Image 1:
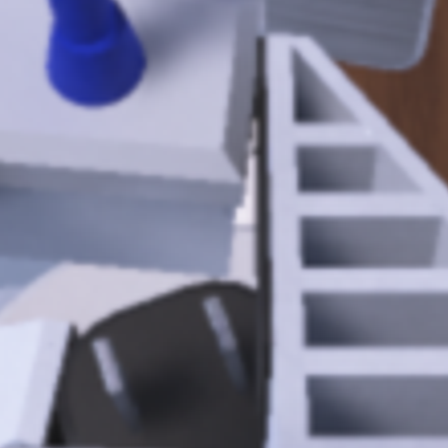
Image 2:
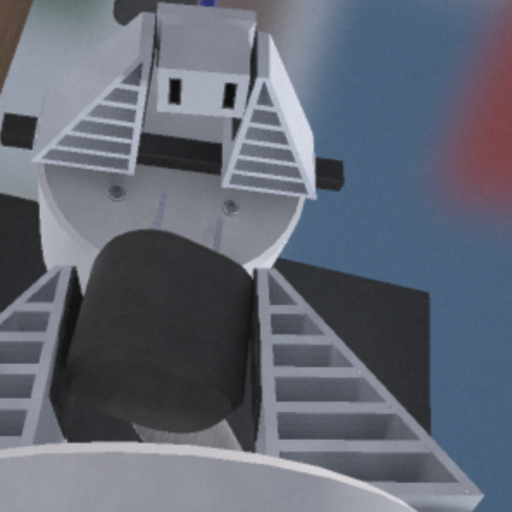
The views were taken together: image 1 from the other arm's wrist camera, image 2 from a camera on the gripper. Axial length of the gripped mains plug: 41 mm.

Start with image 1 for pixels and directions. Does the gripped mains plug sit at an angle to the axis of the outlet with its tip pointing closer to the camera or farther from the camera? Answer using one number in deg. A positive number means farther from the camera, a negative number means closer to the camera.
1

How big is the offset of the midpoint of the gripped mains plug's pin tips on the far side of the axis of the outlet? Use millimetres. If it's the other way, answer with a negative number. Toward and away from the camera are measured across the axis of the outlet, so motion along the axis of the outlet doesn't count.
-0.7

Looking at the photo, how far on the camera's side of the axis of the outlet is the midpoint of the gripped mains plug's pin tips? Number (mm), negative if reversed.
0.7

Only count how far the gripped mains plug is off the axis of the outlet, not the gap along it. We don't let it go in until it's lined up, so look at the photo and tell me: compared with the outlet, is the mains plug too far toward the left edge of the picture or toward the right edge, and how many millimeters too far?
Toward the right edge, 2.3 mm

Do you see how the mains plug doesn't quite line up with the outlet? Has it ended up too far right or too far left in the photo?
It's ended up too far right.

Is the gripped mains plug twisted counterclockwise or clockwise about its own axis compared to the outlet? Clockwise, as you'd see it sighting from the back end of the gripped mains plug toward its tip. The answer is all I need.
Clockwise

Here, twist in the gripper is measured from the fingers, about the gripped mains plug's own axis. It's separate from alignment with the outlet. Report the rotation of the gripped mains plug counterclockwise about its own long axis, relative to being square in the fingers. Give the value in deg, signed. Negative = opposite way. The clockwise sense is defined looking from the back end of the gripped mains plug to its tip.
-30
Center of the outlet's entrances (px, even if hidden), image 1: (118, 199)
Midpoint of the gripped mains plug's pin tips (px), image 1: (163, 343)
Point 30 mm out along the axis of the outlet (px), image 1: (138, 321)
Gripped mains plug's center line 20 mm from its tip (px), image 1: (188, 402)
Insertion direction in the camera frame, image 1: [-0.02, -0.48, -0.88]
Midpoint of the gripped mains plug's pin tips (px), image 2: (185, 212)
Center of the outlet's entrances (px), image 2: (202, 93)
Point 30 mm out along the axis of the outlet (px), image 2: (198, 191)
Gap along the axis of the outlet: 36.0 mm
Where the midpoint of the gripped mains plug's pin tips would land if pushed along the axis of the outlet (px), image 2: (192, 93)
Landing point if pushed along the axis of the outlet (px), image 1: (145, 202)

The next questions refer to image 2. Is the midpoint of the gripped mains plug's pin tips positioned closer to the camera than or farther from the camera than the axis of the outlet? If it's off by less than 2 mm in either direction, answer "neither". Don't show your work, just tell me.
neither
